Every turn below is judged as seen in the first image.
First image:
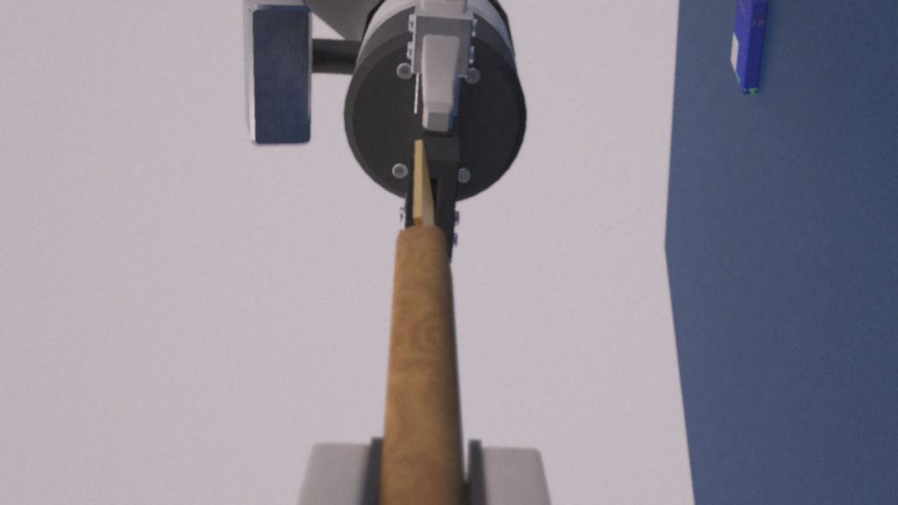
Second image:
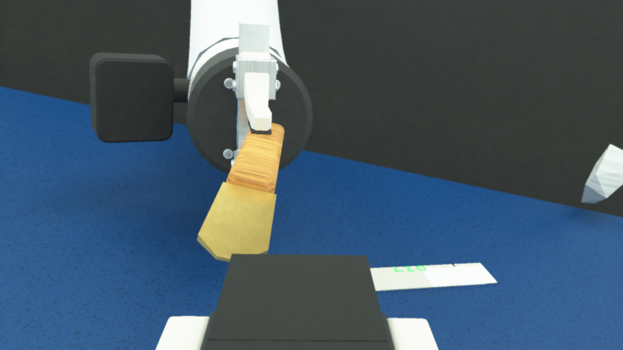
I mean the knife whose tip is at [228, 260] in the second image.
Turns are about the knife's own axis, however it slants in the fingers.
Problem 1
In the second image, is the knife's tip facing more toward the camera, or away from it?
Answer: Toward
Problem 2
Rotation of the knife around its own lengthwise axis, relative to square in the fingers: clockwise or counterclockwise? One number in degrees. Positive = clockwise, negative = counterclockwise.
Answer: -11
